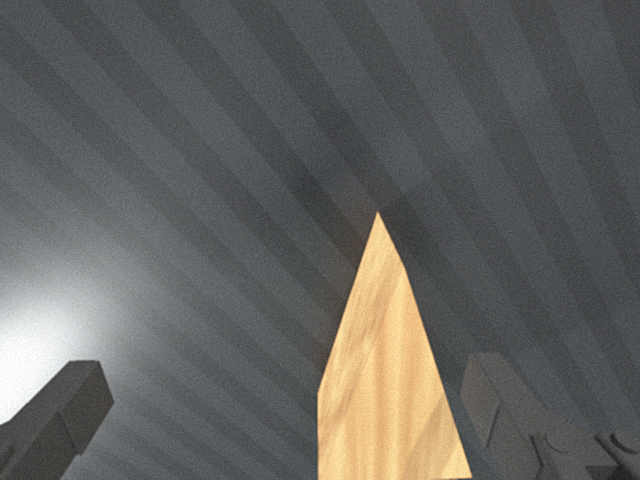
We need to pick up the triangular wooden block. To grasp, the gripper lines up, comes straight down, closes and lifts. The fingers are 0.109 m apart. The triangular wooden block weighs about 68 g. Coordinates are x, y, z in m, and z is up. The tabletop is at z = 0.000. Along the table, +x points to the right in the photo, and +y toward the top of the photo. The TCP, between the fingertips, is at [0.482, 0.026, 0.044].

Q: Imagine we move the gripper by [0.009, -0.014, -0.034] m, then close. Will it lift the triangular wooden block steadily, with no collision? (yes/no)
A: yes

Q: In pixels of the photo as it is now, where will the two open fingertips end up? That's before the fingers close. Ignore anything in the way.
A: [183, 341] and [448, 336]

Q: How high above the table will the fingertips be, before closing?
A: 0.010 m
